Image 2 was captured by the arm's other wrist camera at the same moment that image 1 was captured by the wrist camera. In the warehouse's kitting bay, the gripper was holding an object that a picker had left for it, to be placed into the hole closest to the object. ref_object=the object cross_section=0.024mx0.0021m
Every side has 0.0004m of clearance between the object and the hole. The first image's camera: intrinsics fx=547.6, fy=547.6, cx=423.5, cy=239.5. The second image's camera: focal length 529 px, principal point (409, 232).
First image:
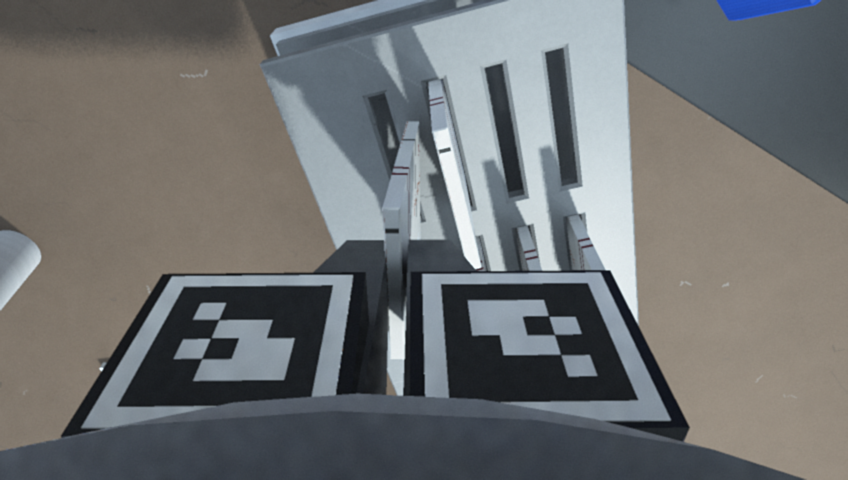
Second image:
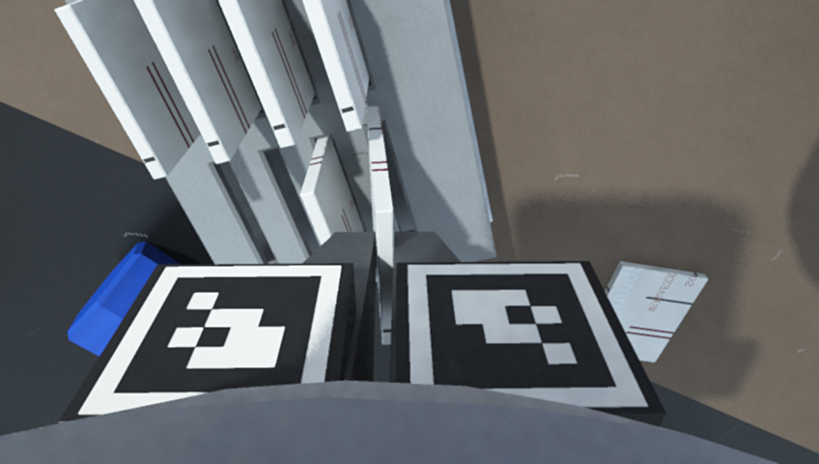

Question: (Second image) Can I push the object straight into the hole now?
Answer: Not yet. Tilt the object's back end 5° left and 3° towards the camera, pivoting on its leading end. Roll it 14° counterclockwise, as seen from its back end. Move the object 3.3 mm right and 3.9 mm away from the camera. Then push it straight in.
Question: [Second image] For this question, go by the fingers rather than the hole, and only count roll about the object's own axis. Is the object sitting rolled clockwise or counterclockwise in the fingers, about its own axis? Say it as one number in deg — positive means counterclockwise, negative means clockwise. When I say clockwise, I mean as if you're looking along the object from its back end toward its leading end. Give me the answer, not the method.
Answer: 0
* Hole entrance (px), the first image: (396, 163)
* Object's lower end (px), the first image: (414, 186)
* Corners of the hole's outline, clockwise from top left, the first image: (367, 98), (384, 94), (422, 219), (406, 222)
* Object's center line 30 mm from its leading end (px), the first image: (396, 281)
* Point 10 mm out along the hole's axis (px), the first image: (395, 190)
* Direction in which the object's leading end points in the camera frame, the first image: [0.06, -0.51, 0.86]
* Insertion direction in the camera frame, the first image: [-0.02, -0.55, 0.83]
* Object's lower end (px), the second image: (375, 167)
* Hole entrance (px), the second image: (392, 185)
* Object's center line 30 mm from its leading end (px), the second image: (386, 275)
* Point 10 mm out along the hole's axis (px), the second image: (392, 213)
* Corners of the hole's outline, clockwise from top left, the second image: (366, 127), (382, 123), (416, 236), (401, 239)
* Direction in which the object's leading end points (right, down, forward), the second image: [-0.10, -0.59, 0.80]
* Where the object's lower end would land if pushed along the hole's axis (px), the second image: (375, 166)
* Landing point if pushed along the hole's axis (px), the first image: (414, 183)
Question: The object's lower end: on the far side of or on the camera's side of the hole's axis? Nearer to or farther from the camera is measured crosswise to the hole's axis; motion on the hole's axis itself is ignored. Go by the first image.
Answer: Far side
